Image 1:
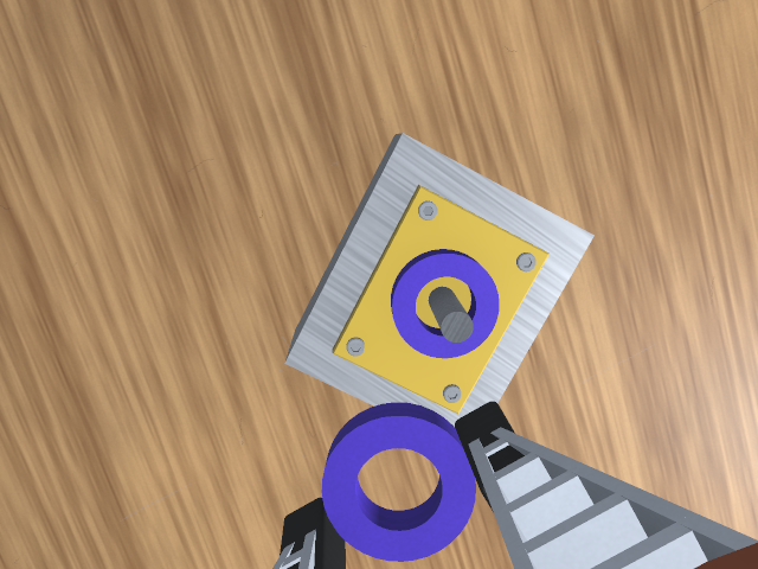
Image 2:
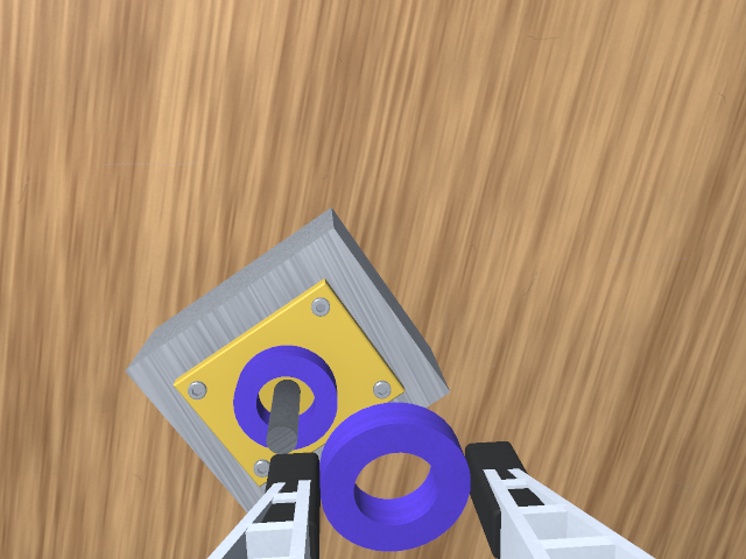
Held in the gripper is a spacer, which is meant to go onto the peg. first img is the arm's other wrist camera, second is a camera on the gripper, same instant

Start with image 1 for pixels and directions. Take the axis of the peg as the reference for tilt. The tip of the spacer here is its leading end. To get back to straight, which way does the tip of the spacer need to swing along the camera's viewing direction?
Toward the camera
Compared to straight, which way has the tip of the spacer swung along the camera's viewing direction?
Away from the camera
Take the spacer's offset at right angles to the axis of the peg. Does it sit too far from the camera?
Yes.
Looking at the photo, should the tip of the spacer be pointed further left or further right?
It should be pointed further left.
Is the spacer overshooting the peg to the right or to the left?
left
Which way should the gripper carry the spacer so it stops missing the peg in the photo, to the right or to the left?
It should carry it to the right.
